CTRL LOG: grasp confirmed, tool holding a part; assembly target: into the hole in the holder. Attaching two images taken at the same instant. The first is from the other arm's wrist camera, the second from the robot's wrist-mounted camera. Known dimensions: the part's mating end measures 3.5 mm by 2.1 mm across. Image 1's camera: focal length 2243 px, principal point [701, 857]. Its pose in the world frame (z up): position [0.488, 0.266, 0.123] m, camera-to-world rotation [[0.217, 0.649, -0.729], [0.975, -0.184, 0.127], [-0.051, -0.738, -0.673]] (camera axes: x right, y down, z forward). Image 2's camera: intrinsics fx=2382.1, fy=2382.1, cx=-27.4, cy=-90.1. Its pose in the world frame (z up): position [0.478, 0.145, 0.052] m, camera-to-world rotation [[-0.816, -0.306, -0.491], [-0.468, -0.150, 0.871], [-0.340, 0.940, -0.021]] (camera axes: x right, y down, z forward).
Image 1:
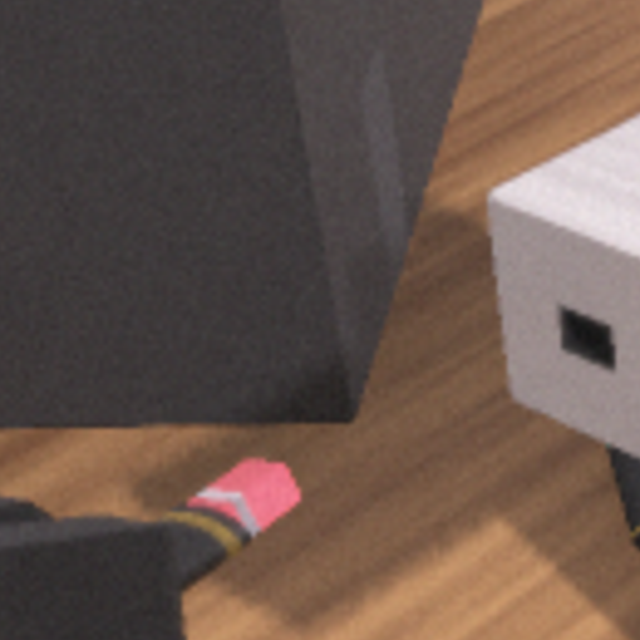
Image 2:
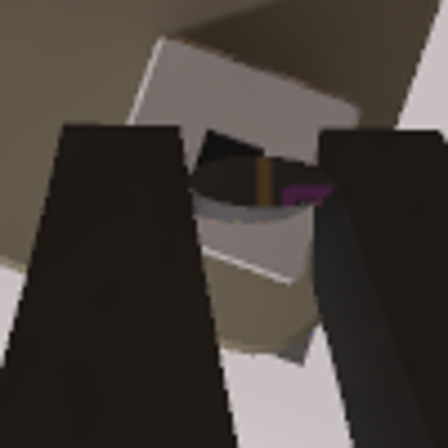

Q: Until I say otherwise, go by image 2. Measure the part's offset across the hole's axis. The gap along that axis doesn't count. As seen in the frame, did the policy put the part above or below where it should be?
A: Below
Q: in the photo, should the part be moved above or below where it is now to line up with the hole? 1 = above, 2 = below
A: 1
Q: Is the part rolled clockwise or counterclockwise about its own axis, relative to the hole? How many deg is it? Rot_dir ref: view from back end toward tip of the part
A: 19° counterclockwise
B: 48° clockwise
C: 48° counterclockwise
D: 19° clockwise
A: A
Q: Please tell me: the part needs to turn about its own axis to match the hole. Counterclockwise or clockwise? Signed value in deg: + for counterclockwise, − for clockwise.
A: -19
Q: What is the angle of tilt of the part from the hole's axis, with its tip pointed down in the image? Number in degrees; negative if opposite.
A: 7
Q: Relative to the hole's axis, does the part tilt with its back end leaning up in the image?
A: yes
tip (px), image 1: [275, 478]
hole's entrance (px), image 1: [587, 338]
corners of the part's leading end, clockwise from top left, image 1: [247, 459], [284, 462], [303, 498], [266, 494]
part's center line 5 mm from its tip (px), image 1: [202, 531]
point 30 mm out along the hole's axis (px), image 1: [165, 580]
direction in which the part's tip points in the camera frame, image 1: [0.65, -0.62, 0.45]
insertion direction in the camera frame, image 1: [0.67, -0.52, 0.52]
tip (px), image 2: [239, 205]
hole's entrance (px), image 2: [229, 158]
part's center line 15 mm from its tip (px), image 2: [251, 192]
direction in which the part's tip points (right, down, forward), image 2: [0.06, 0.17, 0.98]
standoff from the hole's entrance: 22.0 mm
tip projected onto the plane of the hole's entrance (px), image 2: [230, 183]
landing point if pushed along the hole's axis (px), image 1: [576, 309]
